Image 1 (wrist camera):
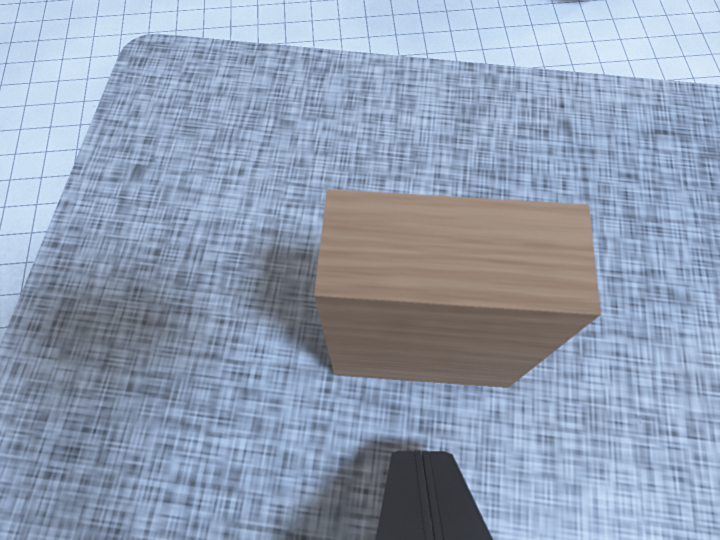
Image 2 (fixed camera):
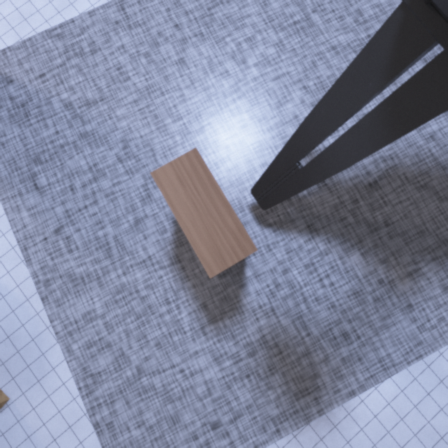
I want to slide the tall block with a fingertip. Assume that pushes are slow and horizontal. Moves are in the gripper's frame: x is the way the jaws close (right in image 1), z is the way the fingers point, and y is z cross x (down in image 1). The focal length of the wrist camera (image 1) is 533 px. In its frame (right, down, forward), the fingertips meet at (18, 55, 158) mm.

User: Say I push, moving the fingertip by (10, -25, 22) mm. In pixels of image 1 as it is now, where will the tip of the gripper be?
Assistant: (449, 345)

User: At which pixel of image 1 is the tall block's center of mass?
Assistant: (434, 308)

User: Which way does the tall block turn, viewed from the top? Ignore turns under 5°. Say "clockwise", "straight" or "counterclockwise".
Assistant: counterclockwise
